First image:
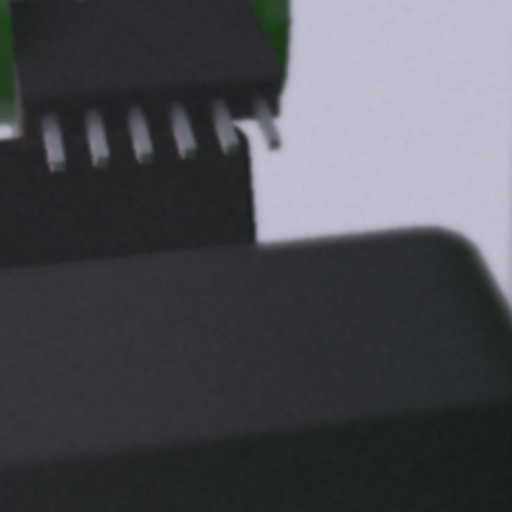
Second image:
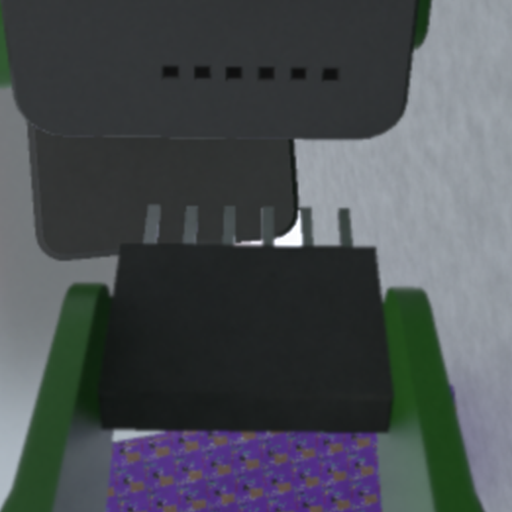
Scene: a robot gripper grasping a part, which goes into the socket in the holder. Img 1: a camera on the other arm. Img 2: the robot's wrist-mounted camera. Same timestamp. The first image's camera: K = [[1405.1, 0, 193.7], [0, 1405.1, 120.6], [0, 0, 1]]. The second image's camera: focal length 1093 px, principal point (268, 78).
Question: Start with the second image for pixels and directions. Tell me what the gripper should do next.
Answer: It's lined up and straight, so slide it straight in.
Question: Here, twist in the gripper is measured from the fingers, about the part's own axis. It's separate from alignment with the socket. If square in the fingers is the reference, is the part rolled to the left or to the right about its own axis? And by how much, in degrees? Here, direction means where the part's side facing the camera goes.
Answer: 0 degrees
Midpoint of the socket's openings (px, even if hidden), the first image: (225, 349)
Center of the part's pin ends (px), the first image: (167, 155)
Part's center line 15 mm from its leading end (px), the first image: (138, 57)
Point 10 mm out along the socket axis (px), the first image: (196, 254)
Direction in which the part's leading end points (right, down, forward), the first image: [0.19, 0.56, -0.81]
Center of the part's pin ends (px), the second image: (249, 210)
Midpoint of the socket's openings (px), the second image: (251, 74)
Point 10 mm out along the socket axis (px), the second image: (250, 129)
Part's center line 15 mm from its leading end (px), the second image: (247, 333)
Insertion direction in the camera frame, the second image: [0.00, -0.57, 0.82]
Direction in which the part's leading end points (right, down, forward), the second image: [0.00, -0.57, 0.82]
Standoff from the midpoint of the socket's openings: 22.3 mm
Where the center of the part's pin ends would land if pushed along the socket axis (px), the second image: (251, 74)
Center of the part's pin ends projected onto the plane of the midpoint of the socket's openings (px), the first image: (225, 349)
